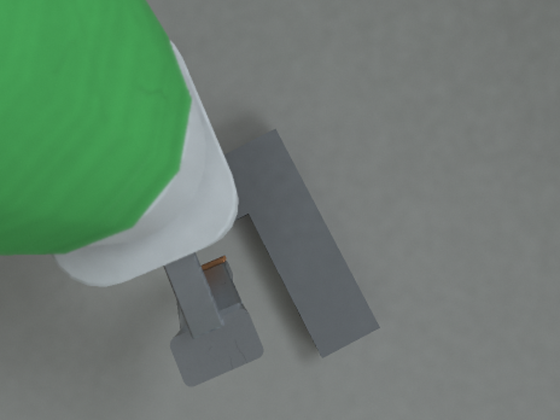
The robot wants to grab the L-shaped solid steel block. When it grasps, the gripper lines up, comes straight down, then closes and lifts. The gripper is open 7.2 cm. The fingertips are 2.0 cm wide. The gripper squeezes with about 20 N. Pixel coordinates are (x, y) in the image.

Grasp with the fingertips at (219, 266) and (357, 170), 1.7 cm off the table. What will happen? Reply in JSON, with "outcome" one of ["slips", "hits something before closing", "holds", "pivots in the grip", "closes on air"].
{"outcome": "closes on air"}
